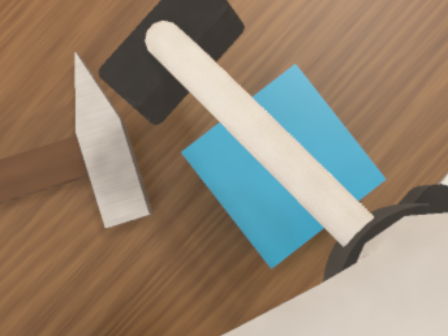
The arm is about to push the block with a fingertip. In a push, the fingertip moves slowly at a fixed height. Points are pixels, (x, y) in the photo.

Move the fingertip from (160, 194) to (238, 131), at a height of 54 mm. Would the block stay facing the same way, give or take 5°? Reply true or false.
false
